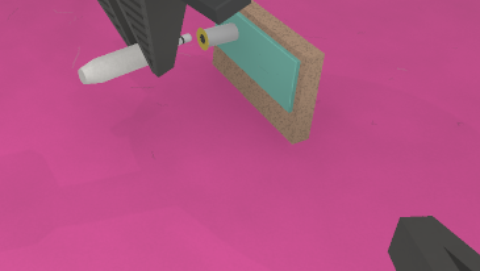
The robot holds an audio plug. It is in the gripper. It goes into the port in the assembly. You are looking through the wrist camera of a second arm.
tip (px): (189, 36)
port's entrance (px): (202, 39)
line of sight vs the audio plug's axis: 58 degrees
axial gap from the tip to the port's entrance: 4.1 mm
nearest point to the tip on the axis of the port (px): (194, 41)
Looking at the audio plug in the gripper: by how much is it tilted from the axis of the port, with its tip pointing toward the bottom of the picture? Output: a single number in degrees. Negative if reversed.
-6
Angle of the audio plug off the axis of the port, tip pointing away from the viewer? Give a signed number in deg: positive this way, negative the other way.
6
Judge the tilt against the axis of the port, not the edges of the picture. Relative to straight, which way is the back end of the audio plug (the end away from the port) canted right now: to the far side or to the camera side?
Camera side
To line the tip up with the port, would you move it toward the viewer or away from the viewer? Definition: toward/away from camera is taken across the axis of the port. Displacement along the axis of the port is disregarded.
toward
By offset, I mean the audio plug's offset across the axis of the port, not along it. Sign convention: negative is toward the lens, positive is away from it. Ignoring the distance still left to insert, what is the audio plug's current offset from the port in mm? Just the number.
2.7
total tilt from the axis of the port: 8 degrees
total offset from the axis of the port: 3.5 mm
